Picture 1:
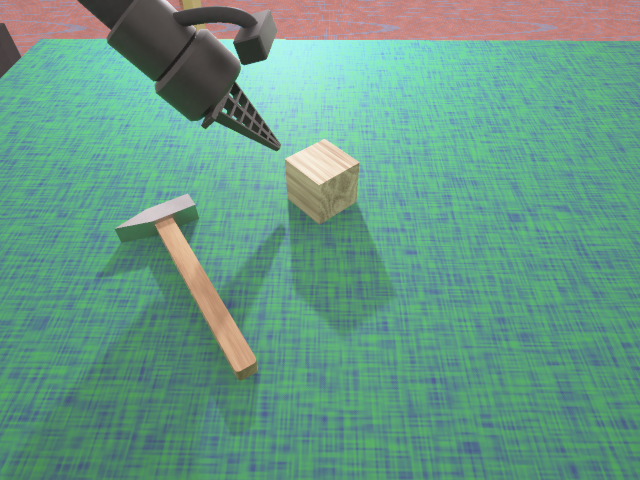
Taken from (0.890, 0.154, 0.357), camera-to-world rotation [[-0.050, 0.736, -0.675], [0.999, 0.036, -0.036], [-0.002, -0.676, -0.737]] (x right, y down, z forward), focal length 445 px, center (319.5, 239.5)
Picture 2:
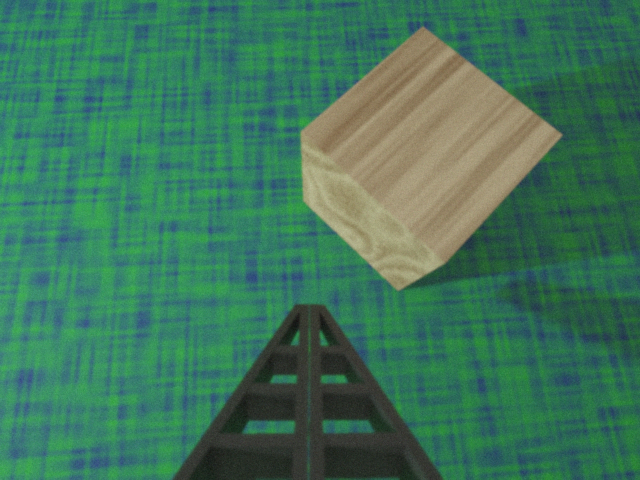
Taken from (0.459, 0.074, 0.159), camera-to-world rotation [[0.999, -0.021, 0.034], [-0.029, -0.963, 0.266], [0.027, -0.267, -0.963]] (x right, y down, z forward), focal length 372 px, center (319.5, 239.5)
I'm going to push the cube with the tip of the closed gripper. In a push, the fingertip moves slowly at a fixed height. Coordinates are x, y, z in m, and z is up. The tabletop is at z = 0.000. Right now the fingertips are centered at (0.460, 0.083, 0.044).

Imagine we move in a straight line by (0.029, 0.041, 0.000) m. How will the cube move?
It slides along with almost no turn.

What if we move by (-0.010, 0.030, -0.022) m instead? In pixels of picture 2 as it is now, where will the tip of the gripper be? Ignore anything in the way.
(282, 237)

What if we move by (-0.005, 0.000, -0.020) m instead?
(294, 317)

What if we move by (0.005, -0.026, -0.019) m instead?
(327, 396)

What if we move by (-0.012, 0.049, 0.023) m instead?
(262, 128)

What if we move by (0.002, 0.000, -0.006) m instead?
(314, 313)

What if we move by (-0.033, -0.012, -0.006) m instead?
(201, 356)

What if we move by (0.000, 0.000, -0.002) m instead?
(309, 313)
